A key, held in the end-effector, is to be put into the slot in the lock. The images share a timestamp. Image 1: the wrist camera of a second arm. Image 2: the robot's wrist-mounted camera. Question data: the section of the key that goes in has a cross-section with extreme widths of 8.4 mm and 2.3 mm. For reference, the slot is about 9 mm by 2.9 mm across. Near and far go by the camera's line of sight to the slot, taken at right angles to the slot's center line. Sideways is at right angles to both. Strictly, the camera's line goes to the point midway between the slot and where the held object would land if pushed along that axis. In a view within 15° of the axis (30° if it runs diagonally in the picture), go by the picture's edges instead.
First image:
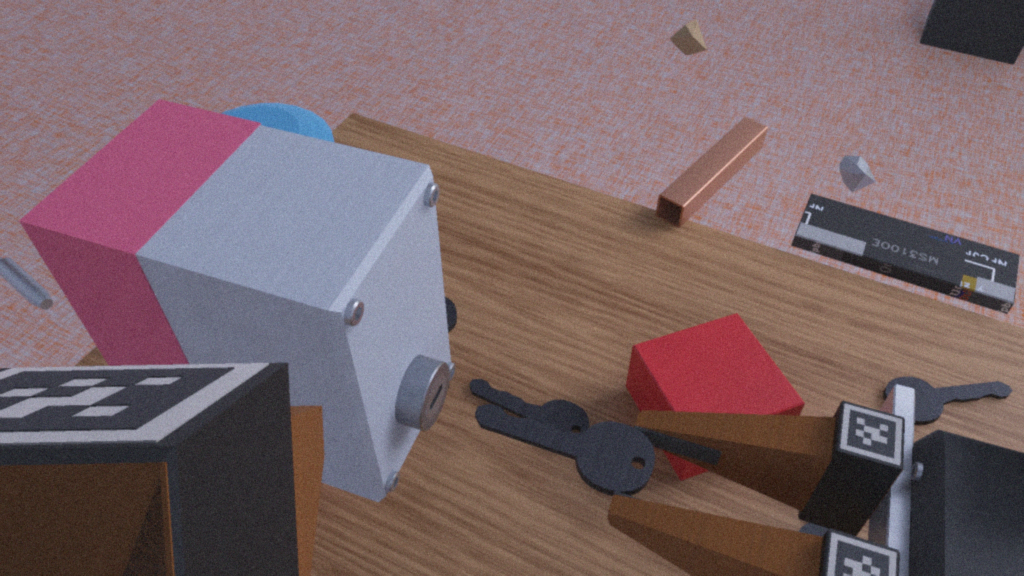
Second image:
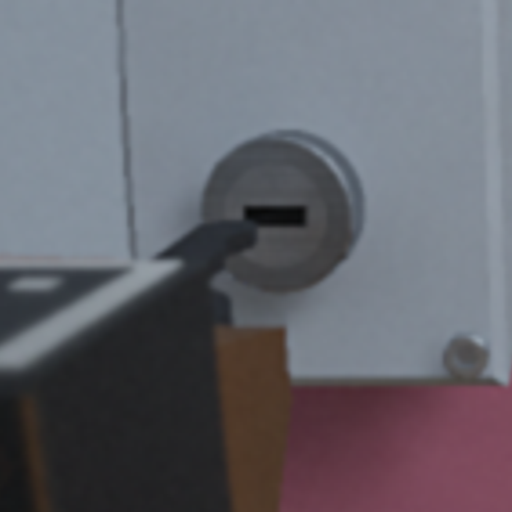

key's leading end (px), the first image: (476, 411)
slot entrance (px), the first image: (436, 396)
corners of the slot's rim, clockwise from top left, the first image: (441, 382), (442, 388), (430, 411), (429, 405)
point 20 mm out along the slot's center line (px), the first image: (497, 416)
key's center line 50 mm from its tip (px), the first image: (639, 466)
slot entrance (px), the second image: (275, 215)
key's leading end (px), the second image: (238, 228)
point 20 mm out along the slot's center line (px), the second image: (233, 243)
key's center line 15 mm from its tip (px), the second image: (202, 257)
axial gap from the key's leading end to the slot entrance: 13.7 mm
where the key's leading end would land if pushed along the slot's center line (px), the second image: (266, 210)
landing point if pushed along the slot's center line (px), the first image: (434, 398)

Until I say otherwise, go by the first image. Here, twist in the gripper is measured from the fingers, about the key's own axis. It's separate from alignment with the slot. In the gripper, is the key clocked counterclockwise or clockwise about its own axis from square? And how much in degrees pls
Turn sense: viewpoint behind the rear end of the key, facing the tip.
0.0 deg

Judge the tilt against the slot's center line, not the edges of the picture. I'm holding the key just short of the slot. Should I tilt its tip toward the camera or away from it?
Away from the camera.

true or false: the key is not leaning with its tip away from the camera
true

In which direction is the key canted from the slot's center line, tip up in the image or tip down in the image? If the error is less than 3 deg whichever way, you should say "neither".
neither

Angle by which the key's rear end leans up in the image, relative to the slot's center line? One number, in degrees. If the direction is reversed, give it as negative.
-1.4
